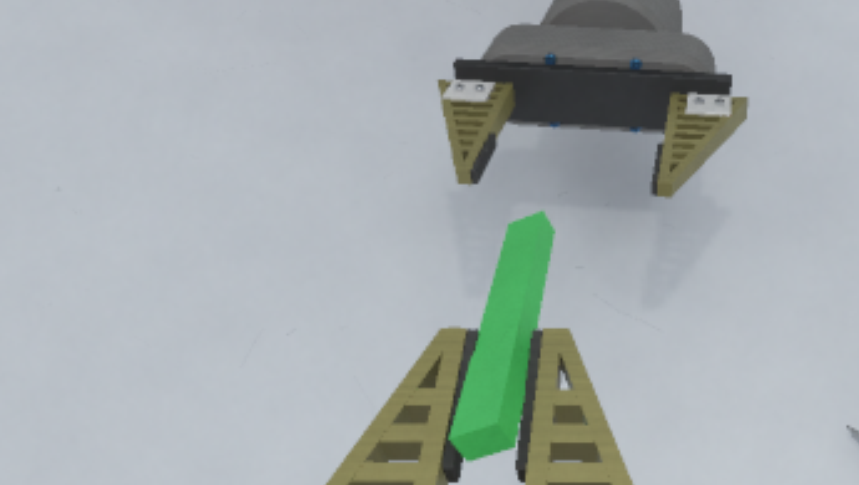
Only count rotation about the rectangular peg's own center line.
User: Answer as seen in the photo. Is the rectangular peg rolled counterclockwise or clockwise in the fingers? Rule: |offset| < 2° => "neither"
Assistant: counterclockwise
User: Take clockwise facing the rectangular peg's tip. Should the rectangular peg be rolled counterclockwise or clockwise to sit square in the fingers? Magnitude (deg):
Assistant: counterclockwise, 23°
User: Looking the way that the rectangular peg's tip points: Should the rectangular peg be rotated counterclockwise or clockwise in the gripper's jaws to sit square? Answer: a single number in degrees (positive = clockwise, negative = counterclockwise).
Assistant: 23
